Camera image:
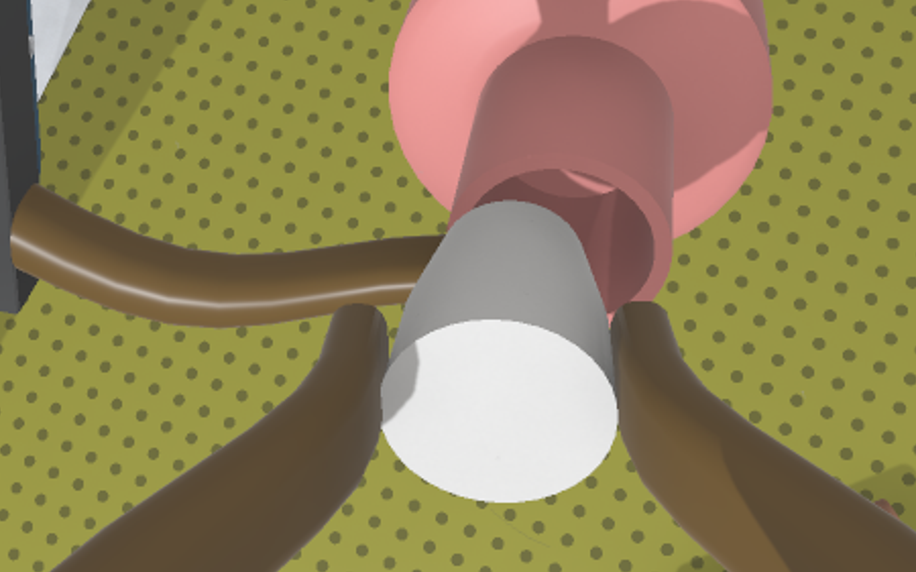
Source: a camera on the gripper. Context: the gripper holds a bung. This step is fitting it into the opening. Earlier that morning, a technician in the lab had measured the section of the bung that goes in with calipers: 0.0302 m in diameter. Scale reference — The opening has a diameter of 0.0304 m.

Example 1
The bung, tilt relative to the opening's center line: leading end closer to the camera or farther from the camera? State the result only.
Farther

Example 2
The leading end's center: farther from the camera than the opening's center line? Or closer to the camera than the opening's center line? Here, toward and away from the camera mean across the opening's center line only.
Farther

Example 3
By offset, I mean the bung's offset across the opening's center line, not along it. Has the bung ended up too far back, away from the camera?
Yes
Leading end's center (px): (512, 262)
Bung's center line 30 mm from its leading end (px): (500, 383)
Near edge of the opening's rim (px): (570, 170)
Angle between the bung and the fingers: 15°
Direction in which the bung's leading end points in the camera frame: [0.10, -0.57, 0.81]
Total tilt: 5°
